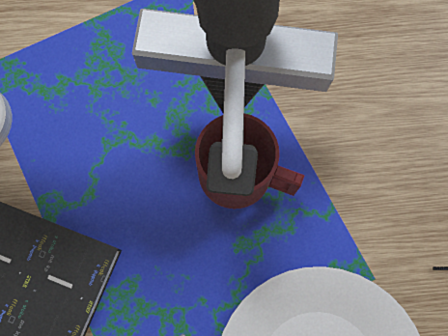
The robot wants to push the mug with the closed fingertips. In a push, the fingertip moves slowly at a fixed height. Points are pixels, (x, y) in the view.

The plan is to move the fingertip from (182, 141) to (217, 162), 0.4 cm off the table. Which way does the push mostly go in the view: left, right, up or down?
right

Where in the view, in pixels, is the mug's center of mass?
(241, 167)

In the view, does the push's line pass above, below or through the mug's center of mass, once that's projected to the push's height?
Through it

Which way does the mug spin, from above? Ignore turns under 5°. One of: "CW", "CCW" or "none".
none
